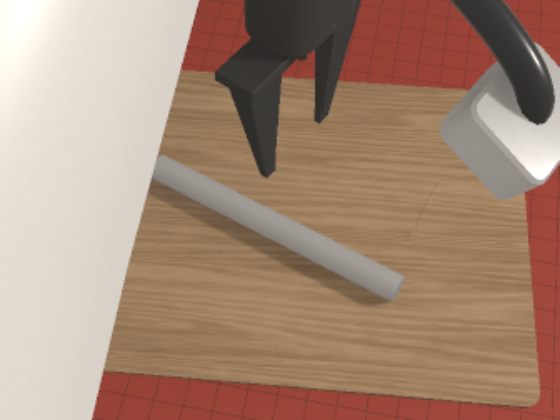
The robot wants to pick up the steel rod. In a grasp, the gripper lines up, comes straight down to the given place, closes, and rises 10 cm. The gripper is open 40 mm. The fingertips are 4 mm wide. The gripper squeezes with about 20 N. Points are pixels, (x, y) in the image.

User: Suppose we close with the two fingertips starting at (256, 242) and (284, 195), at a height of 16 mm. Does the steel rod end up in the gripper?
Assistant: No
